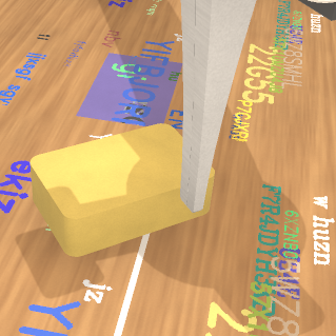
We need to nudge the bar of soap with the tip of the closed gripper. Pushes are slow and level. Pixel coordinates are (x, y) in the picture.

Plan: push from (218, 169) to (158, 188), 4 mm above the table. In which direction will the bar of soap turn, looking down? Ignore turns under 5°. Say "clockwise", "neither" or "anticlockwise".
neither
